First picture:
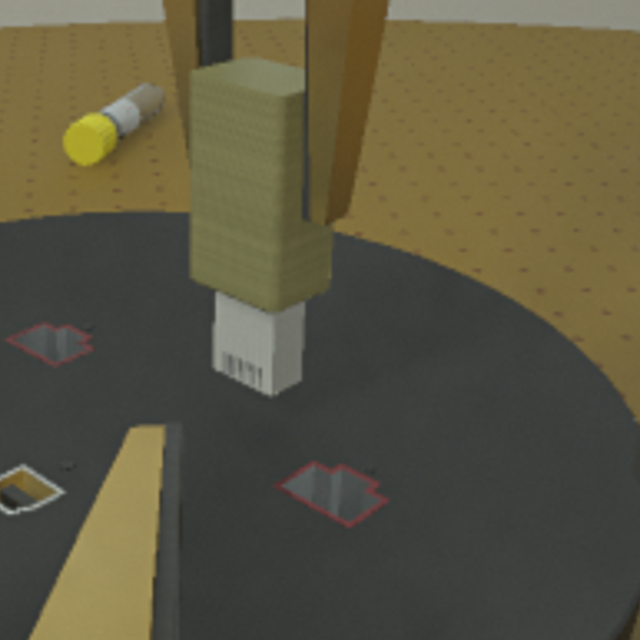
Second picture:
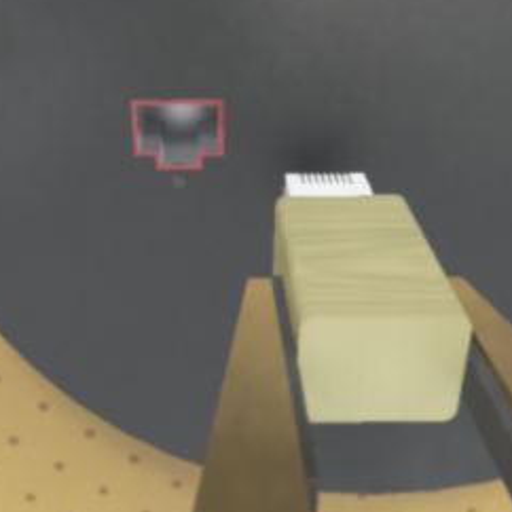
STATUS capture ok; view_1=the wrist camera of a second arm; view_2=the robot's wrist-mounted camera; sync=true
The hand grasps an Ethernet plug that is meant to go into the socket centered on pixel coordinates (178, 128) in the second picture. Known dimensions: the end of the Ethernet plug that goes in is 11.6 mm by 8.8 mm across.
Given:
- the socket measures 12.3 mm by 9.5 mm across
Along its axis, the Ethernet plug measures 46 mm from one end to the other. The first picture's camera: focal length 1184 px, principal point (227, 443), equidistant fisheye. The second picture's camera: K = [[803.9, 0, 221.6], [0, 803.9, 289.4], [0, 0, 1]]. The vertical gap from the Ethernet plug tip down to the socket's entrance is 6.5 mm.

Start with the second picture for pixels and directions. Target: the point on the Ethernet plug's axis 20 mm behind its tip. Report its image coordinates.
(342, 254)
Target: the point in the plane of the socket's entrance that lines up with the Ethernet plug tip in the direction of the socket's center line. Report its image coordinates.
(317, 178)
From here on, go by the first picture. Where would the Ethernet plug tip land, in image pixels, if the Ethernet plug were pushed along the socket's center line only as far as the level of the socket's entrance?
(256, 412)
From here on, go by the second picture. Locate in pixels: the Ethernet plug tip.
(322, 194)
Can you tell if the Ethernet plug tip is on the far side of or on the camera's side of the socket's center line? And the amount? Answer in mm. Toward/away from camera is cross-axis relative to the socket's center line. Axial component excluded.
11.2 mm to the far side
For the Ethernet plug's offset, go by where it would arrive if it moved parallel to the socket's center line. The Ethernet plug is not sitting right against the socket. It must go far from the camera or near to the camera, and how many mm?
Near to the camera, by 11.2 mm.
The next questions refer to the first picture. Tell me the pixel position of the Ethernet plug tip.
(257, 375)
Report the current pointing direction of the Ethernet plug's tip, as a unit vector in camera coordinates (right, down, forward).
[-0.01, 0.84, 0.54]
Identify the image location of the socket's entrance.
(331, 493)
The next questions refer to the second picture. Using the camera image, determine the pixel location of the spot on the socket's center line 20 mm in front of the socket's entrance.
(173, 176)
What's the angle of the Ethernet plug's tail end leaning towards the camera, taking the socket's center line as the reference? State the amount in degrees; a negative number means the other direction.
0
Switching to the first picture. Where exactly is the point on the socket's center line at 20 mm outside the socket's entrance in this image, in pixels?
(340, 366)
